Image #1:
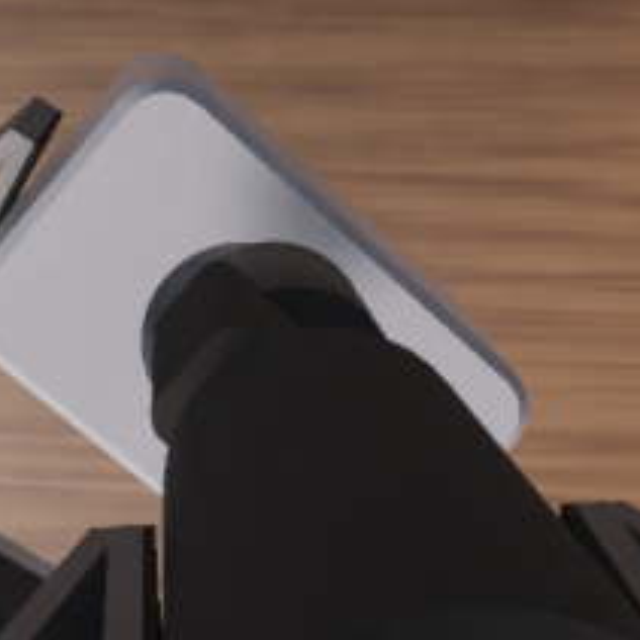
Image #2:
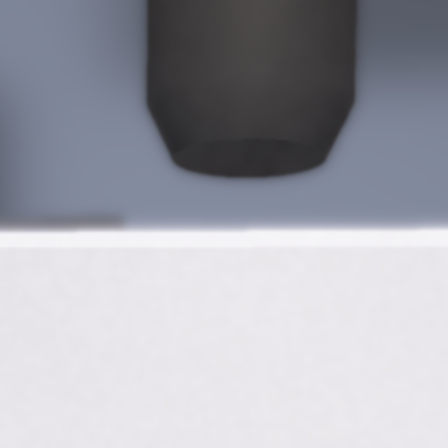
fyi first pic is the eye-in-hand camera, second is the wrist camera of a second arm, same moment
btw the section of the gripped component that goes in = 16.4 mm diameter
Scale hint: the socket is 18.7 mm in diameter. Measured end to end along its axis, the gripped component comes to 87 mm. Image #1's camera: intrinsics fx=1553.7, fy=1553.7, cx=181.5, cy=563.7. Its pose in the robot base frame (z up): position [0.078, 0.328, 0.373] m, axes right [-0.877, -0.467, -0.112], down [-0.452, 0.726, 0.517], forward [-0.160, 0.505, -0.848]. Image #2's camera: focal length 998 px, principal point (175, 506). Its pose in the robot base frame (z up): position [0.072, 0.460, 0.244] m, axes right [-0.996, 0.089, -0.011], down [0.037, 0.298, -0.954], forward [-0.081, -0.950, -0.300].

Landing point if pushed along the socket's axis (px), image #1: (260, 304)
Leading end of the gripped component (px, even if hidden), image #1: (267, 326)
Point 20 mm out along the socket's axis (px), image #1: (254, 403)
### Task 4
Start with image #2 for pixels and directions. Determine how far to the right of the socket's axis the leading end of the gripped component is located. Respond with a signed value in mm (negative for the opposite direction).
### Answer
-0.7
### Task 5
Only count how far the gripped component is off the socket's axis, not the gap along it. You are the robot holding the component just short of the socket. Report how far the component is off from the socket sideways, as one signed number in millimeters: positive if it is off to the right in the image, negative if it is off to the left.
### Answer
-0.7 mm
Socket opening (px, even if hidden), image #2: (256, 265)
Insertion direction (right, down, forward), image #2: [-0.02, 0.99, 0.10]
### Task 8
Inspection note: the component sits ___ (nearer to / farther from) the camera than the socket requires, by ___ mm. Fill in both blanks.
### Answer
Farther from, 3.9 mm
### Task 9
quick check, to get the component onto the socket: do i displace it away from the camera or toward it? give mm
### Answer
toward the camera, 3.9 mm
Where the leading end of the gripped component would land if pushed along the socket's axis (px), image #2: (246, 272)
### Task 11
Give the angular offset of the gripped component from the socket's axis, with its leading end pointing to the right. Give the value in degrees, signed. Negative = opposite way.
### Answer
0
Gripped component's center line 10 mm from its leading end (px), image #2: (251, 28)
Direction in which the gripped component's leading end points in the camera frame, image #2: [-0.01, 1.00, 0.08]
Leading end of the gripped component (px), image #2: (249, 160)
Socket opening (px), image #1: (240, 341)
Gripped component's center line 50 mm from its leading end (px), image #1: (335, 521)
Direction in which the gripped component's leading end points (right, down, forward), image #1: [-0.03, -0.37, 0.93]
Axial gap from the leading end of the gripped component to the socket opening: 8.6 mm
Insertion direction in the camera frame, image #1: [-0.02, -0.38, 0.92]
